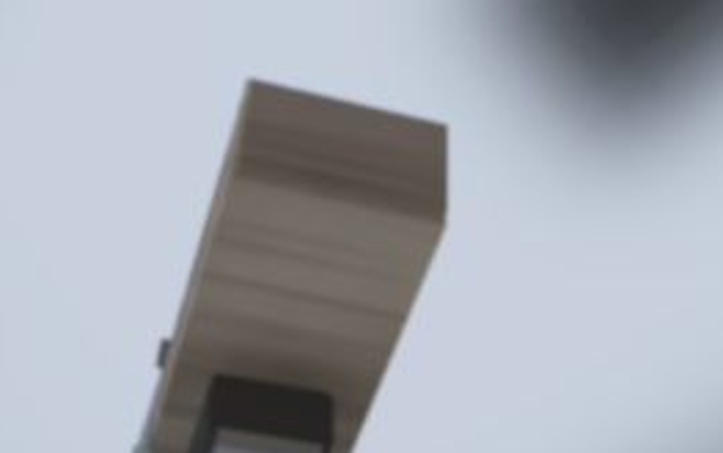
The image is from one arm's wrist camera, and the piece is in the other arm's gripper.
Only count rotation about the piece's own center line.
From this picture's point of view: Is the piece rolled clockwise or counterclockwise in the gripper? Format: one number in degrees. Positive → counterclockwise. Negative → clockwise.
-2.7
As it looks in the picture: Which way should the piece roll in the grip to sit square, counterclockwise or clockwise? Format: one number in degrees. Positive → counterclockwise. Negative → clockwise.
2.7
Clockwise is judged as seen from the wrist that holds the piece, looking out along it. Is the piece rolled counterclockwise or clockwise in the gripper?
Counterclockwise
